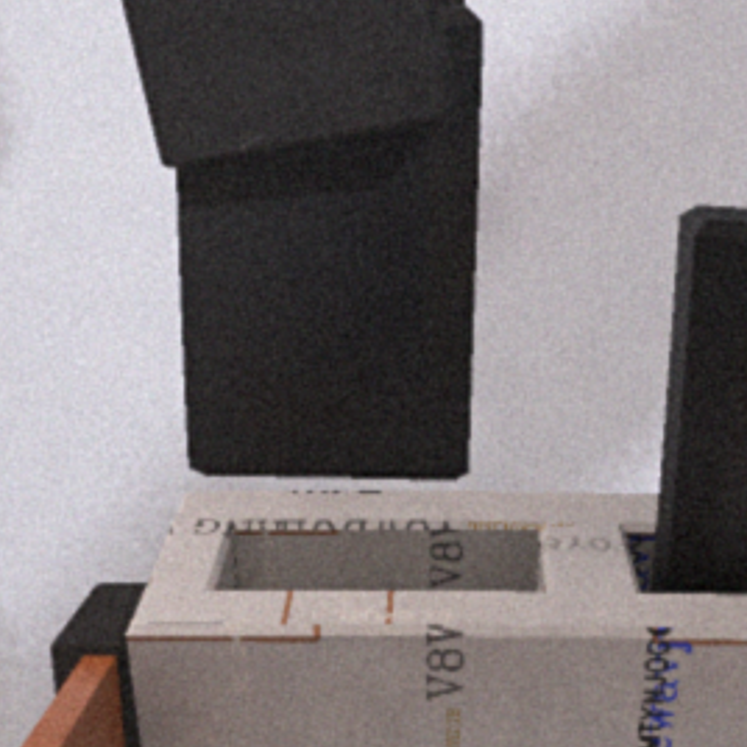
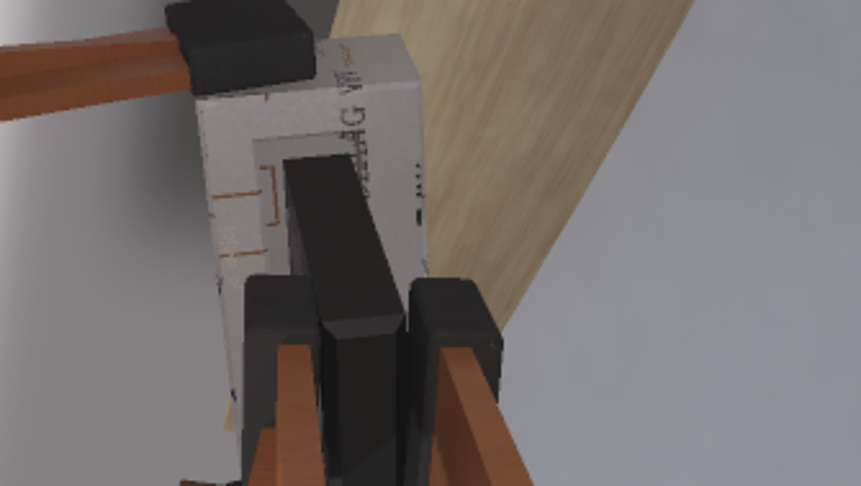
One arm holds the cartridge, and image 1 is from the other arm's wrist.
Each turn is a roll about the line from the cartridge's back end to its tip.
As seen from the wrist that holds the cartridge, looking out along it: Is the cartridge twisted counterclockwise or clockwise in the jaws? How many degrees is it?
5° counterclockwise
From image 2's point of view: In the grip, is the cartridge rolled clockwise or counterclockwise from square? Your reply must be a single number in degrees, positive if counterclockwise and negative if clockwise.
5
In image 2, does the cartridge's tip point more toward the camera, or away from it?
away
